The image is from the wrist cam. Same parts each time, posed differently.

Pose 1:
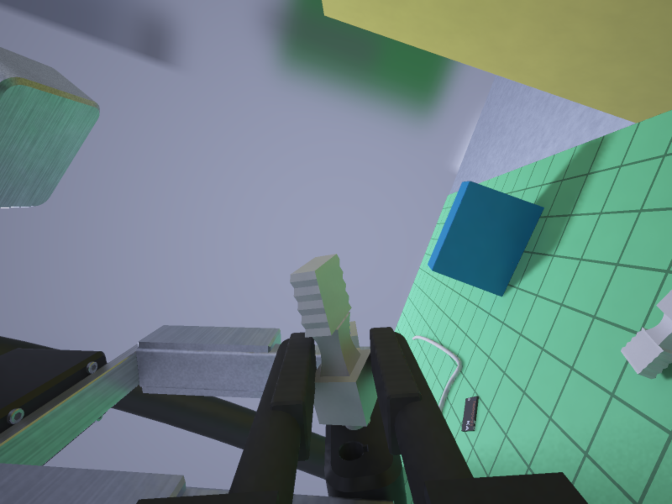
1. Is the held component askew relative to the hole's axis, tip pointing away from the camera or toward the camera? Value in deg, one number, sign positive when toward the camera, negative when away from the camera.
-1
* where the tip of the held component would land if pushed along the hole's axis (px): (358, 436)
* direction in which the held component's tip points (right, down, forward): [0.23, 0.96, 0.17]

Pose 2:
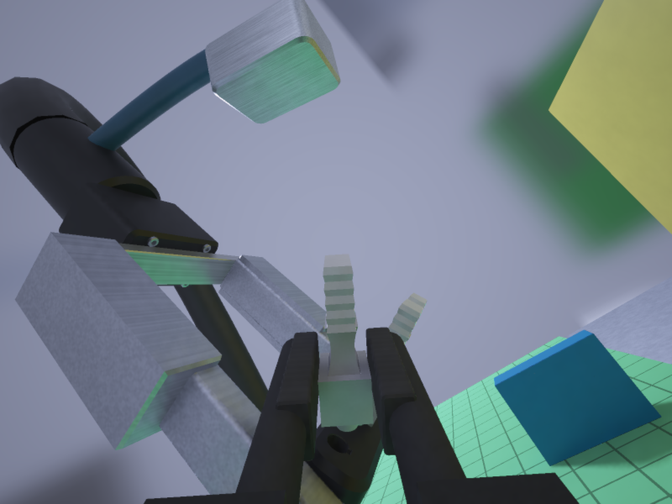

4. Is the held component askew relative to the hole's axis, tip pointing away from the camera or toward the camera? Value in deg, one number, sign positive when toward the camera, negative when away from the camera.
-13
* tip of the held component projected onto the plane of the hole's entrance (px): (335, 446)
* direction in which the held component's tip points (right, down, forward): [0.06, 0.98, 0.16]

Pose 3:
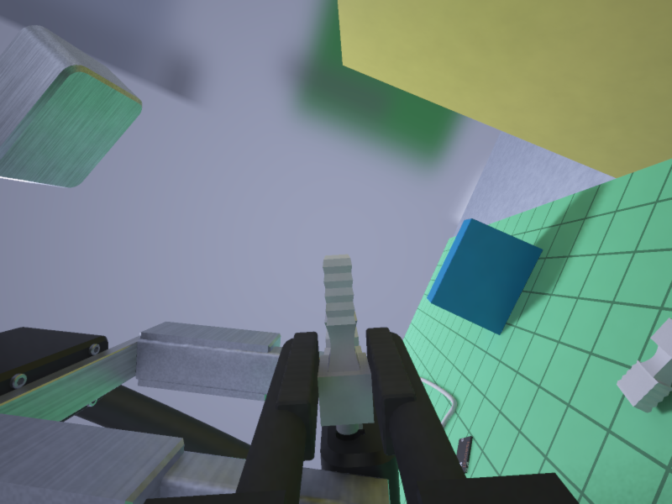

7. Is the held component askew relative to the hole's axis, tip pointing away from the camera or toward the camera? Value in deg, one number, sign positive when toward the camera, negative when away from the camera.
0
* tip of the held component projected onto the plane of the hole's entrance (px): (348, 432)
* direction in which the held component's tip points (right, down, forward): [0.06, 1.00, 0.04]

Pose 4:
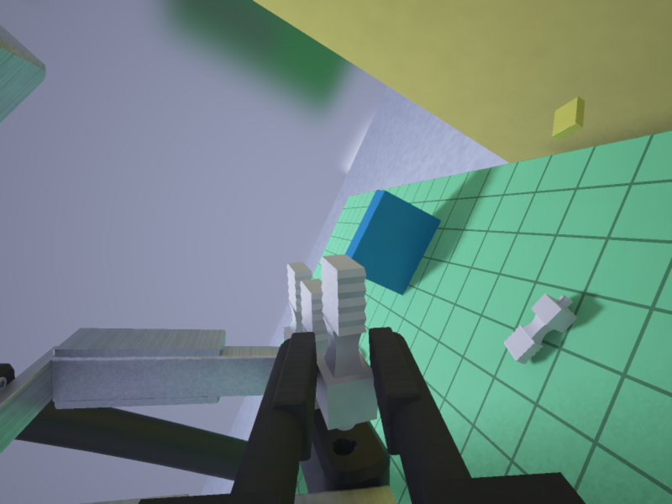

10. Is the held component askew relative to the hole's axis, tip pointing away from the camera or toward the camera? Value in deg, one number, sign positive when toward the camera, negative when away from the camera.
0
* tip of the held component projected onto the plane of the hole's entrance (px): (345, 452)
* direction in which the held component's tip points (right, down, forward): [0.02, 0.98, 0.21]

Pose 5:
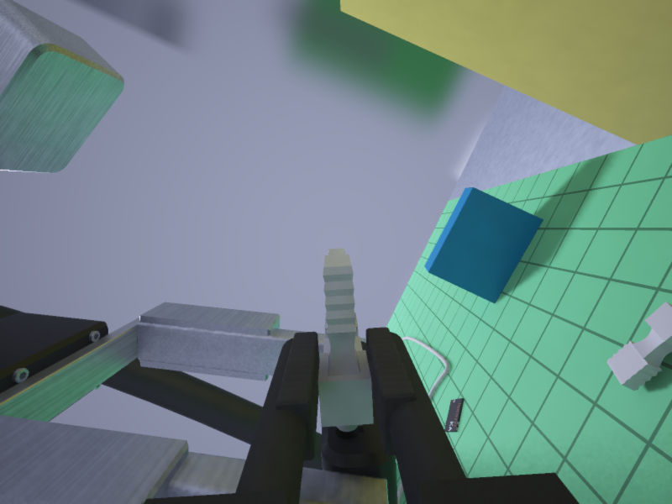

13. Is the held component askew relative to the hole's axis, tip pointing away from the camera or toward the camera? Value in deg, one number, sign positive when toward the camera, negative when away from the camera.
0
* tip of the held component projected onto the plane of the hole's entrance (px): (347, 430)
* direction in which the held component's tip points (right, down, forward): [0.06, 0.98, 0.16]

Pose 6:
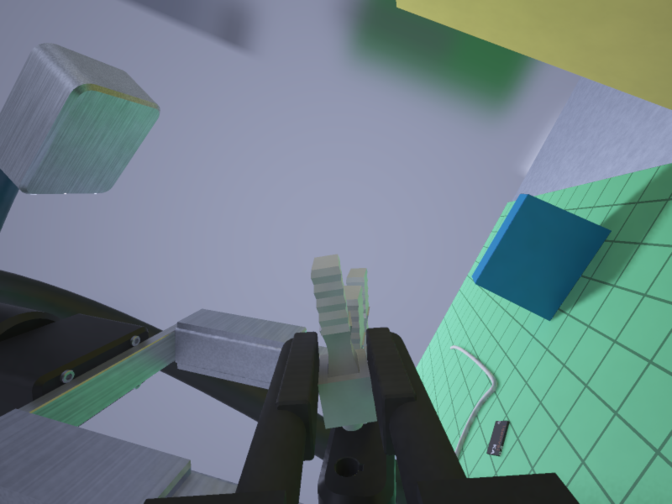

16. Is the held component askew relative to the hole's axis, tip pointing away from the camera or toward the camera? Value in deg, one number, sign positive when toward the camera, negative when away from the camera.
0
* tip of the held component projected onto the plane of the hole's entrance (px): (354, 455)
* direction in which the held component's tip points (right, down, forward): [0.16, 0.97, 0.17]

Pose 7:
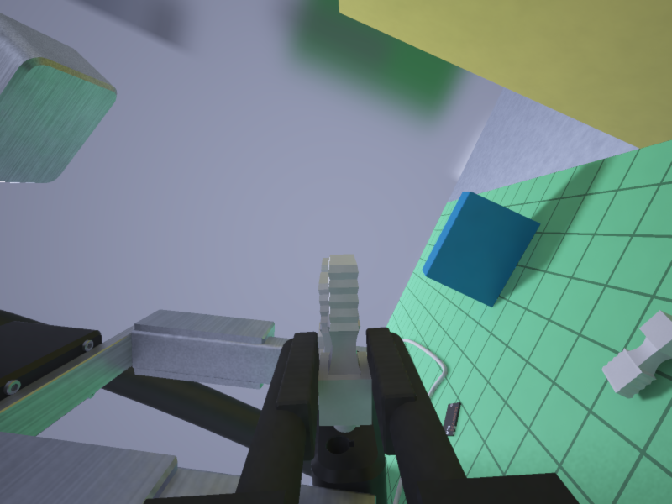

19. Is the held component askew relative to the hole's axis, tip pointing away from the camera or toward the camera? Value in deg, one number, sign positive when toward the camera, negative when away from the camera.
1
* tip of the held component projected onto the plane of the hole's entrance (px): (346, 443)
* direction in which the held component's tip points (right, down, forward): [0.02, 0.99, 0.14]

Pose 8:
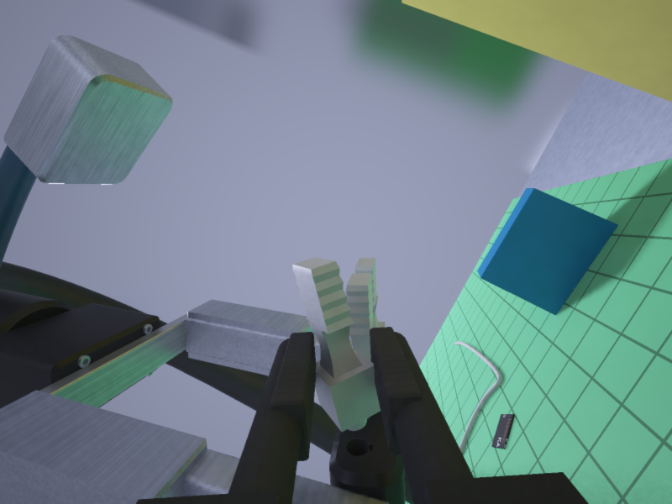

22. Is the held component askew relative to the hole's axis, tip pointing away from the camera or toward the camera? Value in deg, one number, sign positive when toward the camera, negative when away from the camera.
1
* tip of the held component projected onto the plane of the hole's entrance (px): (357, 446)
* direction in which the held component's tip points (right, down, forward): [0.25, 0.96, 0.15]
